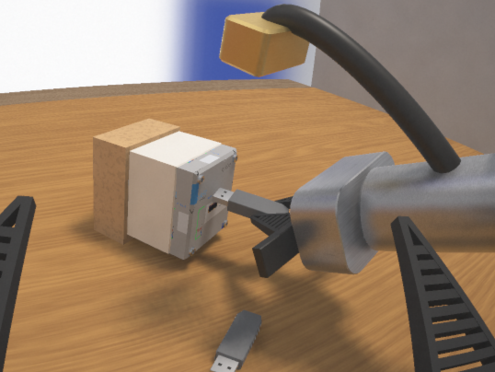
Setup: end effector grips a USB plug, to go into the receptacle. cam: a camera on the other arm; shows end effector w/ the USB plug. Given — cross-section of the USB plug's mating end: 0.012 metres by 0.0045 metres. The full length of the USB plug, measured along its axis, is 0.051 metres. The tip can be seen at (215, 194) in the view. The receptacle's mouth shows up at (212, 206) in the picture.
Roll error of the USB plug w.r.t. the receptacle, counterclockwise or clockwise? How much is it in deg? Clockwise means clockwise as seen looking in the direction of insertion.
8° counterclockwise
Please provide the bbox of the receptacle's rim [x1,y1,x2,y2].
[208, 200, 217, 213]
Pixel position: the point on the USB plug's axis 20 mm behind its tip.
(242, 203)
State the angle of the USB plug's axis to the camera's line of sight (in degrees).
74
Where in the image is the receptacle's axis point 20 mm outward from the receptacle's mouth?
(238, 215)
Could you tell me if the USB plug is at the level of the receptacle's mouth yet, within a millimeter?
Yes
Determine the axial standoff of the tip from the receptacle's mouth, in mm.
0.9
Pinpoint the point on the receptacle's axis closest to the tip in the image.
(214, 206)
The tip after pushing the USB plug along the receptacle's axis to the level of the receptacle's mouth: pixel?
(214, 193)
